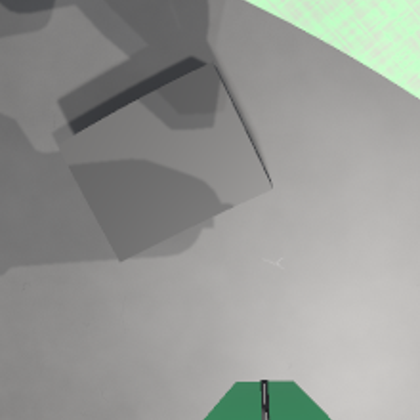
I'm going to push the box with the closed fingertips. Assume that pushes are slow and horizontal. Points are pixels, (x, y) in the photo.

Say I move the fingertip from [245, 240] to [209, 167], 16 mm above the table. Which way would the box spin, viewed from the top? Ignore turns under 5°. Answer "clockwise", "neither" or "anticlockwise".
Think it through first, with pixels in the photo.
In the photo, it goes mostly up.
The center of mass is at [168, 161].
The push's line passes right of the center of mass.
Pushing up, right of the center of mass, turns it counterclockwise.
Answer: anticlockwise
